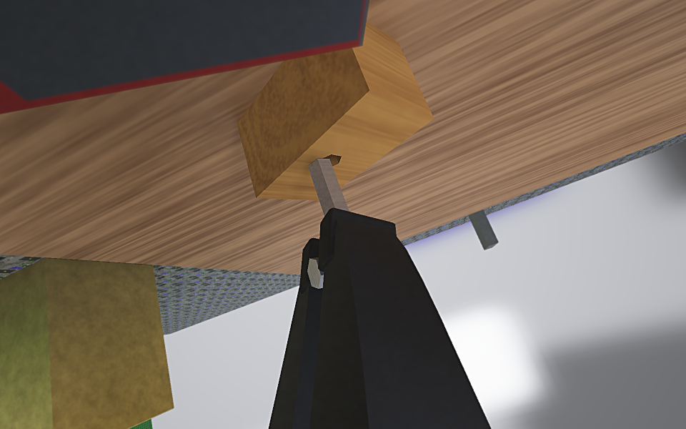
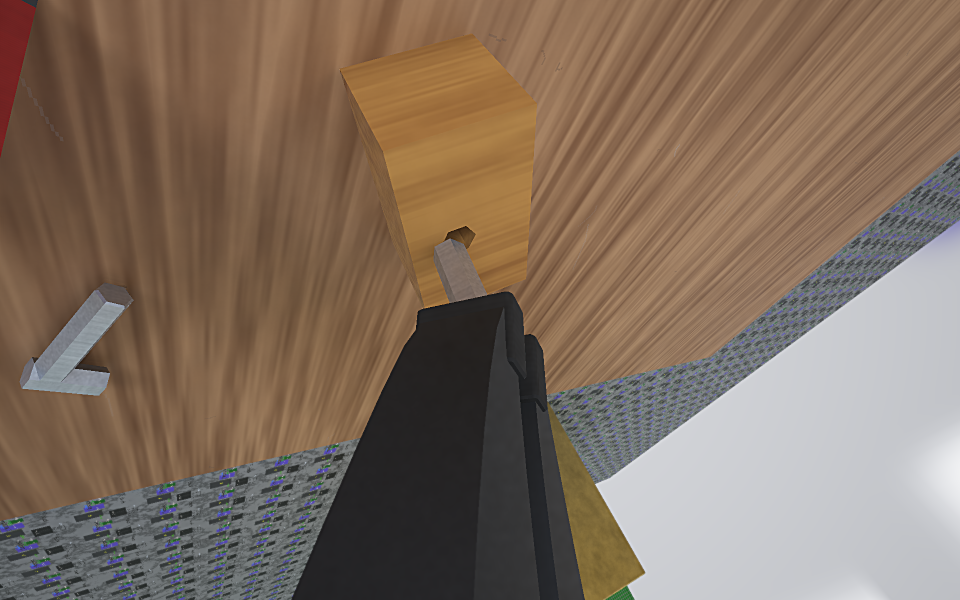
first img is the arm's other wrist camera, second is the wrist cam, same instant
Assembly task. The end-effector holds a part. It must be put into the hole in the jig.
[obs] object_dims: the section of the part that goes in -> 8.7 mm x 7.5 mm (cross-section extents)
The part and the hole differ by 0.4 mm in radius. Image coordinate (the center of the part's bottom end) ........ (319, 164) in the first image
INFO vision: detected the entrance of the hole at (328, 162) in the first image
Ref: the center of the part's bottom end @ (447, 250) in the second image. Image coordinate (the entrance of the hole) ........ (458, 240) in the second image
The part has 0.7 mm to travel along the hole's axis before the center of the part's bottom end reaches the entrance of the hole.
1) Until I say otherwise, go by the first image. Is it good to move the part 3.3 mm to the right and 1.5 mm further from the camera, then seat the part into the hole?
No. Swing the part's tail end 8 degrees further from the camera, pivoting on its leading end. Twist it 16 degrees clockwise, as seen from its tail end. Then make that move, and slide it straight in.
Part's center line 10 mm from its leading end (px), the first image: (327, 189)
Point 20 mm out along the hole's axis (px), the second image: (492, 299)
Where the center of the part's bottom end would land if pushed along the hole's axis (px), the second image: (446, 248)
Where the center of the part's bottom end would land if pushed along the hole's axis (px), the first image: (318, 163)
